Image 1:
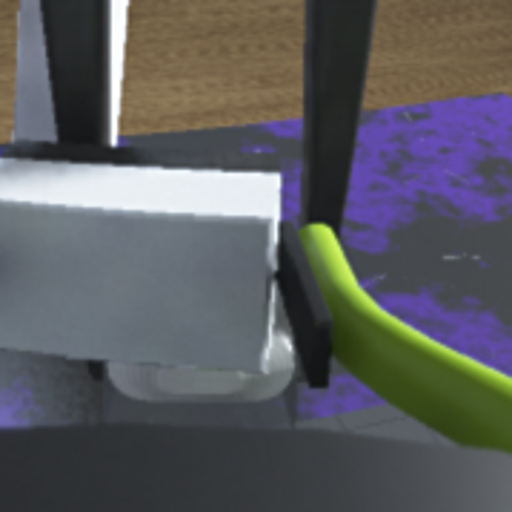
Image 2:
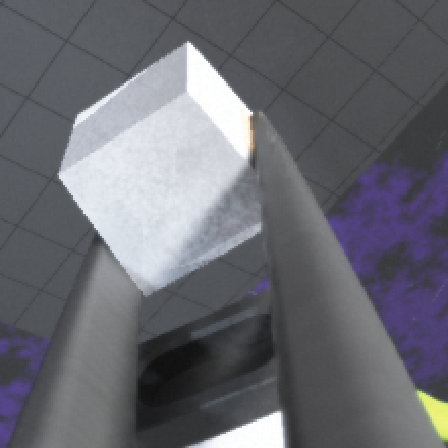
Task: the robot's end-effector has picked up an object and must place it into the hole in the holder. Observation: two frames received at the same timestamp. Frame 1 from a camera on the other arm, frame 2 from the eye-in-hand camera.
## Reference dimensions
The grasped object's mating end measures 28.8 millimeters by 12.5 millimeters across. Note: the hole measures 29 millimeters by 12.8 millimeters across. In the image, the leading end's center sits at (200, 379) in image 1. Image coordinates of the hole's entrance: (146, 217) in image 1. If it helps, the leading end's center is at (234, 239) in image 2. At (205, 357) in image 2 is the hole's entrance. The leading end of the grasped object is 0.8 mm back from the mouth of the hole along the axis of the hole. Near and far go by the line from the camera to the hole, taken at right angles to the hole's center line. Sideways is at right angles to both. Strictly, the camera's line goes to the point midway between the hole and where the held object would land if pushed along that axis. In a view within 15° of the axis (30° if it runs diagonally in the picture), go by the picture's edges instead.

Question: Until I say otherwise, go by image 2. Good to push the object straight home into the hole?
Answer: Not yet. Tilt the object's back end 5° to the right and 6° toward the viewer, pivoting on its leading end. Move the object 16.4 mm to the left and 23.3 mm toward the viewer. Then push it straight in.

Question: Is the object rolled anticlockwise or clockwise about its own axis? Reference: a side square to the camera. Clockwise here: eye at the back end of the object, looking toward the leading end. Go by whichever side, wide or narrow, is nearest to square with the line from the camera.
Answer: Clockwise
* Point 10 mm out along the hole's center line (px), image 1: (157, 192)
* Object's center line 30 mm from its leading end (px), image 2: (142, 124)
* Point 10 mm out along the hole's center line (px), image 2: (177, 319)
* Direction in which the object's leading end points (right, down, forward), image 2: [0.57, 0.73, 0.38]
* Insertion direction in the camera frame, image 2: [0.47, 0.75, 0.46]
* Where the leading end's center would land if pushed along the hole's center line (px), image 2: (236, 242)
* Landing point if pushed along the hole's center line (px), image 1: (200, 382)

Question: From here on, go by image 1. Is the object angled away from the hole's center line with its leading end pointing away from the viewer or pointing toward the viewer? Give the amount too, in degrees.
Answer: Toward, 5°

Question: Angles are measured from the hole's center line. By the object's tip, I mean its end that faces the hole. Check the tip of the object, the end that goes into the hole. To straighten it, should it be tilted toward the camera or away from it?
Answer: Away from it
